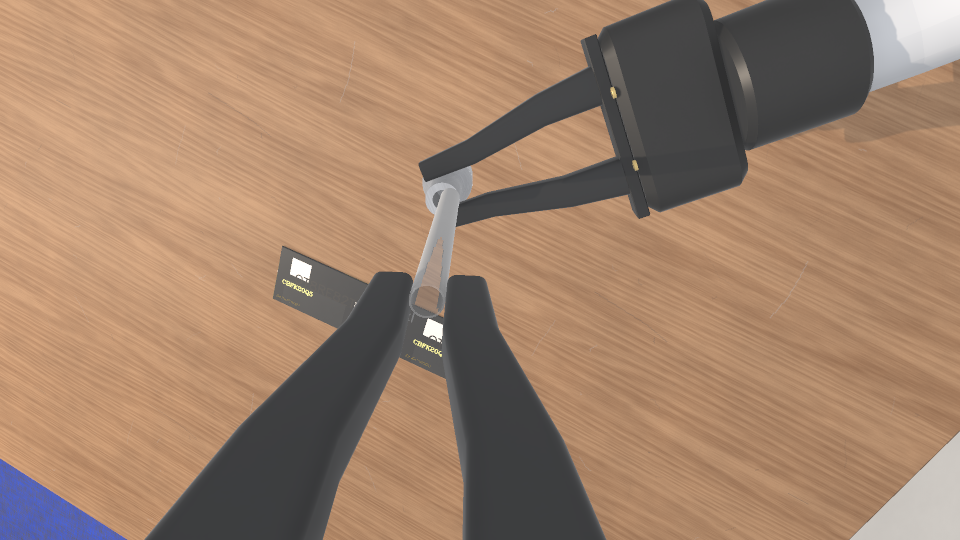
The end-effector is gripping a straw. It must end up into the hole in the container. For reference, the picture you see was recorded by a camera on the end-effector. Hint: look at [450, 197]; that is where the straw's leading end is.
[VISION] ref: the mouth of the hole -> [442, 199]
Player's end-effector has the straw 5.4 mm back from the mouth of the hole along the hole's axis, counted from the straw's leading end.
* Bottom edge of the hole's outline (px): [442, 209]
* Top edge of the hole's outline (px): [442, 190]
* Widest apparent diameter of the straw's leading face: 19 px
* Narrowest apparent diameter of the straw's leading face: 18 px
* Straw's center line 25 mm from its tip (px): [447, 208]
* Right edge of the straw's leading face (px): [459, 197]
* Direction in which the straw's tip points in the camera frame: [-0.01, -0.29, 0.96]
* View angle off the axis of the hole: 11°
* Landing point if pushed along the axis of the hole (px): [450, 195]
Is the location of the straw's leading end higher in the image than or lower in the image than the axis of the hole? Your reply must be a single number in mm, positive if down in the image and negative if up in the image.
-2.2
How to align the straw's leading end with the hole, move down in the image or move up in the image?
Down
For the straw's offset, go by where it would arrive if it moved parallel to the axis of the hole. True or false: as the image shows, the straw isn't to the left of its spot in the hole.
True
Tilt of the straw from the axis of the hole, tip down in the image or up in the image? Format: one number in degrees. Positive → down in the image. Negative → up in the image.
0
